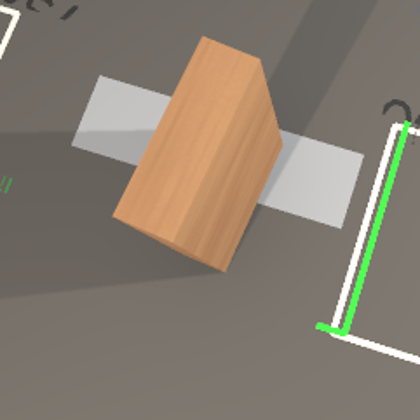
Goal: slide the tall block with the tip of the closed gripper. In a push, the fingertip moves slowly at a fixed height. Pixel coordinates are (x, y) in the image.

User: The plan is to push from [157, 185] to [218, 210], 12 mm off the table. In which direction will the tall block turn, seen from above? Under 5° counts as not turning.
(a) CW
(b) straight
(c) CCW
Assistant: c
